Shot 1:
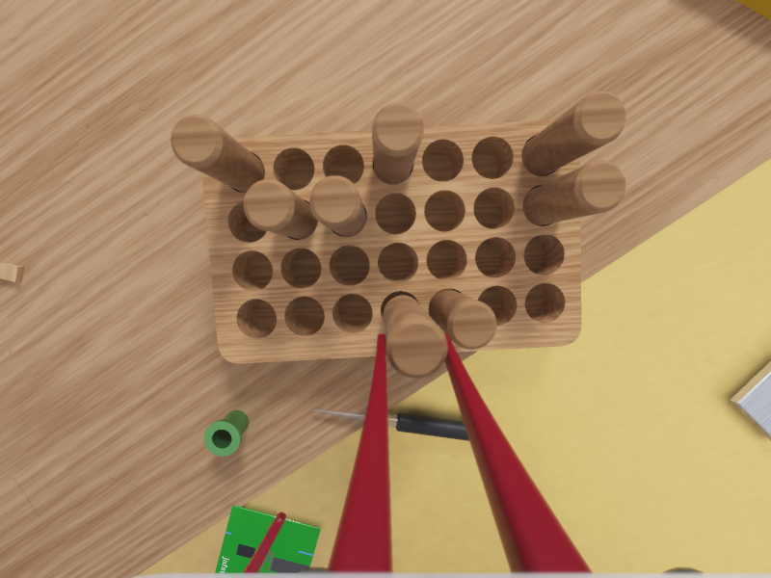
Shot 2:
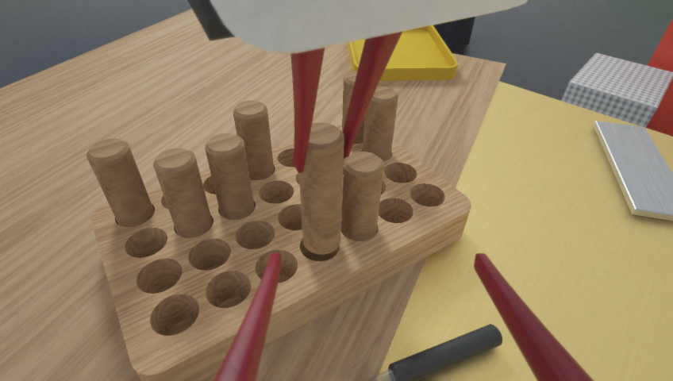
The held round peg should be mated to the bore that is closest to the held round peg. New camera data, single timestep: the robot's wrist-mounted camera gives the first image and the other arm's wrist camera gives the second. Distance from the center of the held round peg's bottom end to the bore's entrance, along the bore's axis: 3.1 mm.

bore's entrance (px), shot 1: x=400, y=311
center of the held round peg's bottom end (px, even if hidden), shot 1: x=402, y=313
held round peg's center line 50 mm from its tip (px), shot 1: x=412, y=338
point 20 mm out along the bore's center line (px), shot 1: x=403, y=318
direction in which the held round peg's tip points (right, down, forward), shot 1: [0.00, -0.07, 1.00]
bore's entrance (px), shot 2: x=319, y=245
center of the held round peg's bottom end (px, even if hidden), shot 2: x=321, y=242
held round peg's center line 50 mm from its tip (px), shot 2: x=320, y=160
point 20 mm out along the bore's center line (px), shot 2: x=319, y=217
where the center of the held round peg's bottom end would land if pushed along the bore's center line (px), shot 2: x=321, y=246
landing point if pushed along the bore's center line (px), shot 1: x=402, y=312
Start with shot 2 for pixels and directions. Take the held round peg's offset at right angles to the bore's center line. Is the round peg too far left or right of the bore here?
right
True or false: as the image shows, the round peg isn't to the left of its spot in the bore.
True
